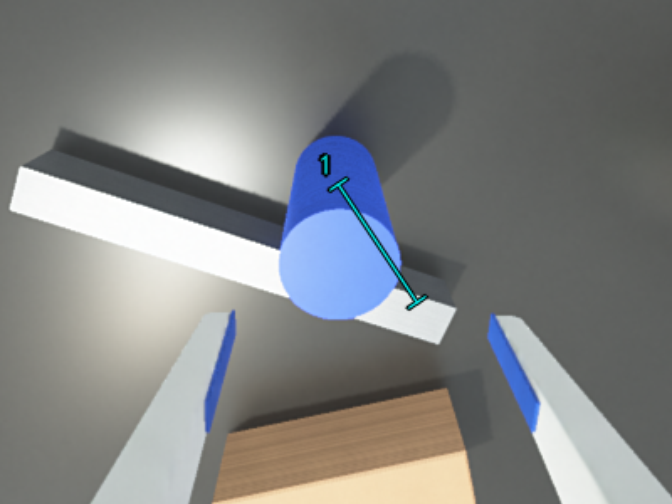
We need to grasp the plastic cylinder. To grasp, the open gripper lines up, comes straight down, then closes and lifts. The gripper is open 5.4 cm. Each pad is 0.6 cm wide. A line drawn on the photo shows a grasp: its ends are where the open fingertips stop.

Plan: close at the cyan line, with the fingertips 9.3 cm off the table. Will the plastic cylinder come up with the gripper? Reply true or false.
false
